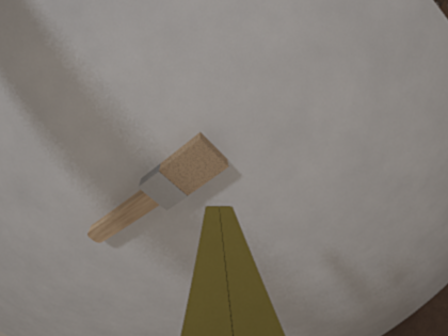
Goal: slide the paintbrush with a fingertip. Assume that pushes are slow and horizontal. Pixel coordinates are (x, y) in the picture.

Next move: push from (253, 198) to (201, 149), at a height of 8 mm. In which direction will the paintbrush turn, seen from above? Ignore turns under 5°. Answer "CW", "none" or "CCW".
CCW
